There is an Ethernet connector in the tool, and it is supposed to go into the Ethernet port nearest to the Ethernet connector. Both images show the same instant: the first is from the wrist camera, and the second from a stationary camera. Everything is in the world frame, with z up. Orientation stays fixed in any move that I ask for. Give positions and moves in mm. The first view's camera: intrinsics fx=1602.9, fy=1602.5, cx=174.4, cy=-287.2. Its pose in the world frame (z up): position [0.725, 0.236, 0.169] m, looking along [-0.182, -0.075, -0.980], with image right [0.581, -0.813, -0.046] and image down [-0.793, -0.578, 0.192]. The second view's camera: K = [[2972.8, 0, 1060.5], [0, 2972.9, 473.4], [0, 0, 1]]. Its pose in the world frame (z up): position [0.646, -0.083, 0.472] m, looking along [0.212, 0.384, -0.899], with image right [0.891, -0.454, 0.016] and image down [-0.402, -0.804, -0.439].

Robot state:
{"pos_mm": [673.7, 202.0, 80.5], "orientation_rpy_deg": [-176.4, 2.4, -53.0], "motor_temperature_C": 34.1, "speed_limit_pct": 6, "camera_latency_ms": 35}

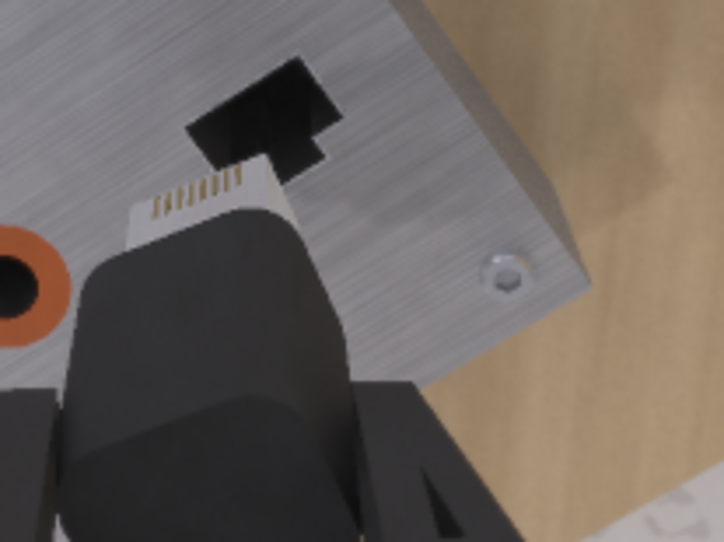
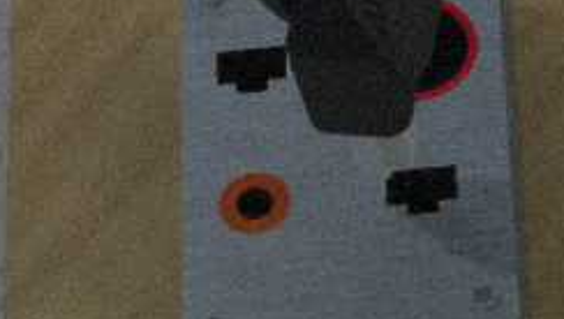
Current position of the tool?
[673.7, 202.0, 80.5]
